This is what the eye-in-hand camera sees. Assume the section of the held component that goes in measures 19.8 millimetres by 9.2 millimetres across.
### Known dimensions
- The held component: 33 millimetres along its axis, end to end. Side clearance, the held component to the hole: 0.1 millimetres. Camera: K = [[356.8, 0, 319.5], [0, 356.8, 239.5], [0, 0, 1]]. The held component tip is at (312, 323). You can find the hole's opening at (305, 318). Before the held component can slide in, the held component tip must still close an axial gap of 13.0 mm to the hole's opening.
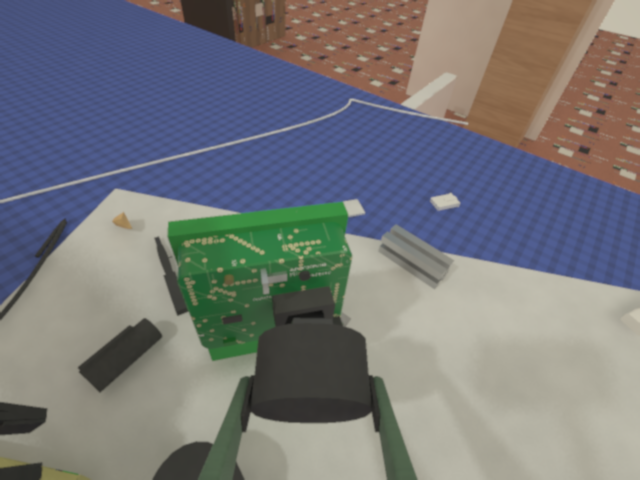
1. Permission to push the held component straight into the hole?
Not yet. Swing the held component's rear end 14 deg right and 4 deg closer to the camera, pivoting on its tip. Shift the held component 2.5 mm left and 17.8 mm farther from the camera. Then guide it straight in.
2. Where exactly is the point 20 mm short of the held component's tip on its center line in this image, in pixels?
(311, 373)
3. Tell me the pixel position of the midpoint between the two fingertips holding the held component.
(311, 382)
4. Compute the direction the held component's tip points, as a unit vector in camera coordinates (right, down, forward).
[0.00, -0.79, 0.61]
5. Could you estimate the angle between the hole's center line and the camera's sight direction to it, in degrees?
60
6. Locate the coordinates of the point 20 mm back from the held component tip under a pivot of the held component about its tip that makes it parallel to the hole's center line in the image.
(324, 370)
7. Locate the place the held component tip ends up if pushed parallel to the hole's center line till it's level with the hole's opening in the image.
(305, 296)
